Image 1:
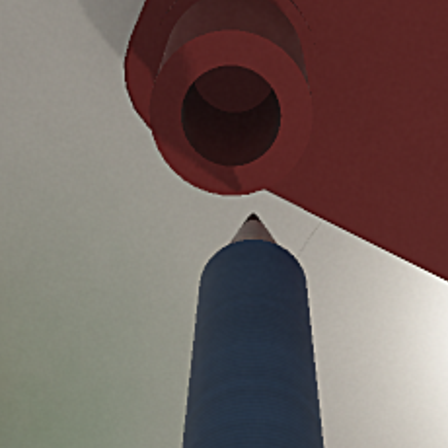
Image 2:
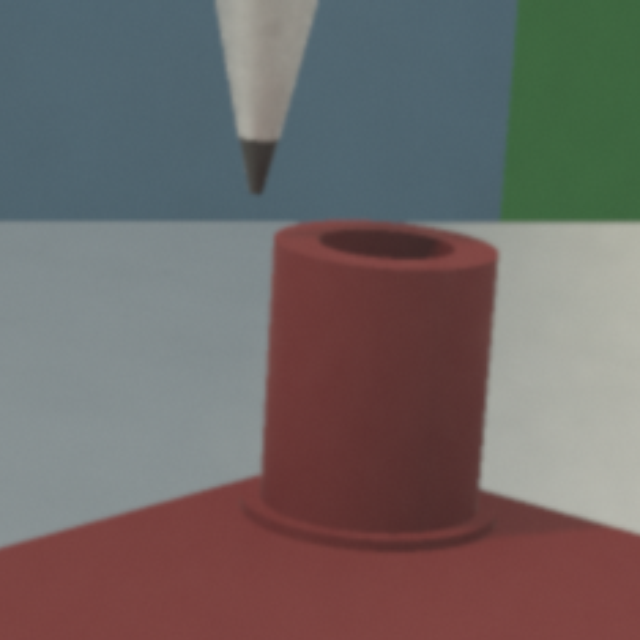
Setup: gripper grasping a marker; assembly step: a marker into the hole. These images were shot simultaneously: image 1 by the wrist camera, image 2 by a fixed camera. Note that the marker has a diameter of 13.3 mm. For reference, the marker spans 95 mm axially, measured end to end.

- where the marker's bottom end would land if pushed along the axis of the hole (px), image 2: (253, 235)
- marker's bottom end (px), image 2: (256, 193)
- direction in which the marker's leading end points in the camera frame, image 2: [-0.08, 0.93, 0.36]
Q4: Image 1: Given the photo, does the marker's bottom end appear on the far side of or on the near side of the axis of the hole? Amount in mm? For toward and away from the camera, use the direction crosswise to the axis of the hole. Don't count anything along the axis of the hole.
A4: 13 mm to the far side
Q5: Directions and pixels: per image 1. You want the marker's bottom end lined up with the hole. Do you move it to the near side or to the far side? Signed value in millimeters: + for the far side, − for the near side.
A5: -13
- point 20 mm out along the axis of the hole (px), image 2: (400, 42)
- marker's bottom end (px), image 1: (253, 217)
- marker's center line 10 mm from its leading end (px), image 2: (261, 91)
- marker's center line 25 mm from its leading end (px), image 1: (253, 299)
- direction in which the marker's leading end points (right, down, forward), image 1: [0.00, -0.58, 0.81]
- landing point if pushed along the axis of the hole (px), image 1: (253, 206)
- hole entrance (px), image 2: (386, 244)
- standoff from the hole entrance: 4 mm
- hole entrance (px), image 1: (231, 117)
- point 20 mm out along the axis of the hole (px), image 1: (227, 167)
